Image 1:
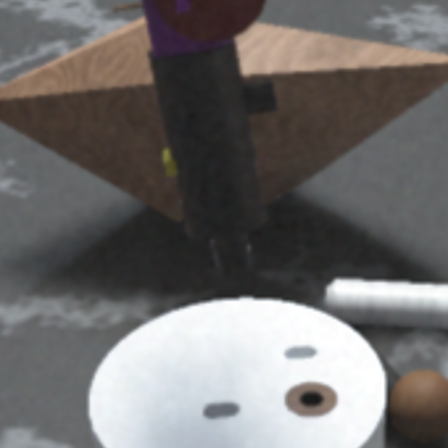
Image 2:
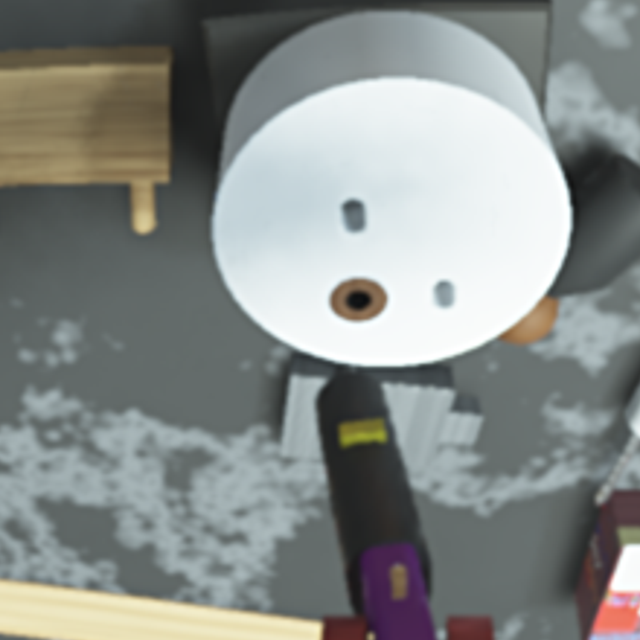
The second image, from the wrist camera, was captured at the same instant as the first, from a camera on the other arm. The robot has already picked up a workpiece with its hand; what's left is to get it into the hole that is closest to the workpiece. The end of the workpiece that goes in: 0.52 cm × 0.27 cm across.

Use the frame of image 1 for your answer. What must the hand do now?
Swing the workpiece's back end 7° right and 6° toward the camera, pivoting on its tip. Move the workpiece 3.4 mm left and 1.9 mm away from the camera. Then slide it straight in.
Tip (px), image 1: [234, 264]
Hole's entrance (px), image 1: [221, 409]
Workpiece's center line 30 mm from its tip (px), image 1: [195, 66]
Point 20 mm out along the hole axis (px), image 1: [214, 310]
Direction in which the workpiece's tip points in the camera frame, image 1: [0.11, 0.87, 0.49]
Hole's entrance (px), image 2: [352, 217]
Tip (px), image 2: [343, 380]
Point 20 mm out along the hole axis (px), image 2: [357, 307]
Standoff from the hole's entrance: 29.4 mm
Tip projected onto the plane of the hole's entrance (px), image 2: [338, 237]
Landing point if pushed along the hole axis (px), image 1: [242, 415]
